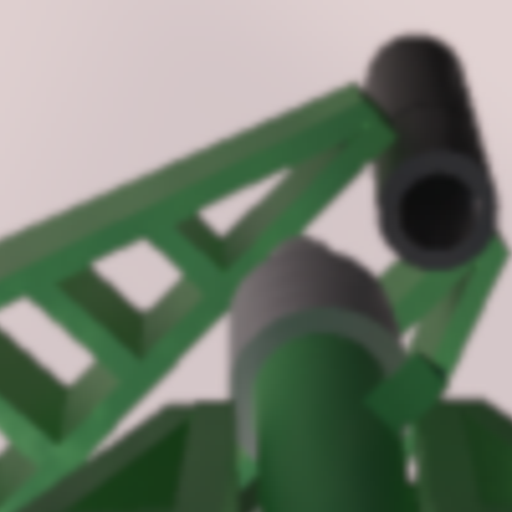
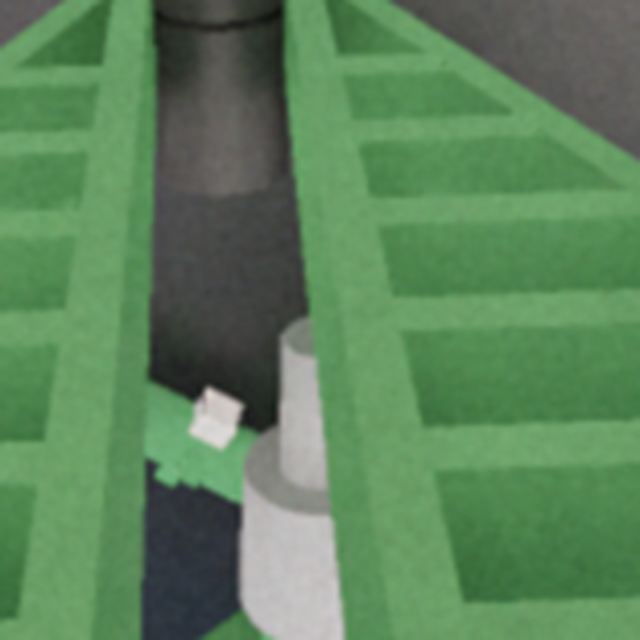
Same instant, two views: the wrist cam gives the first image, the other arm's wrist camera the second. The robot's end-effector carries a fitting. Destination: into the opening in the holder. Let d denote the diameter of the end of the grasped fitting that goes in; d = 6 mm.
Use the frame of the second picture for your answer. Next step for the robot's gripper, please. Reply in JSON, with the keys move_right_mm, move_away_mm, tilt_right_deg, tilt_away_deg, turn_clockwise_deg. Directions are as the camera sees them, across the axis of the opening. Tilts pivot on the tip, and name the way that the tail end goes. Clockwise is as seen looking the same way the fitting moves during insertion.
{"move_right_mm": -7.3, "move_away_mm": 8.5, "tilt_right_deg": 1, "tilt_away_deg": -3, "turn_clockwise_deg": 0}
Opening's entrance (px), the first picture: [438, 212]
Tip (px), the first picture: [302, 271]
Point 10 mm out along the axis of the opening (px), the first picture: [445, 253]
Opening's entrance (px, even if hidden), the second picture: [224, 166]
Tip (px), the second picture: [320, 337]
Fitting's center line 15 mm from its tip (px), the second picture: [317, 489]
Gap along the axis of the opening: 10.9 mm
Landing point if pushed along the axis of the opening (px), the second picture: [318, 213]
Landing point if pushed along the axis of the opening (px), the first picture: [303, 226]
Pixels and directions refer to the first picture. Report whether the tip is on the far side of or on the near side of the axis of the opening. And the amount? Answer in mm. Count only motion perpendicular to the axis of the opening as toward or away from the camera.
0.1 mm to the far side
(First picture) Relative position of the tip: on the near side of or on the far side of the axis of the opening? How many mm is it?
0.1 mm to the far side
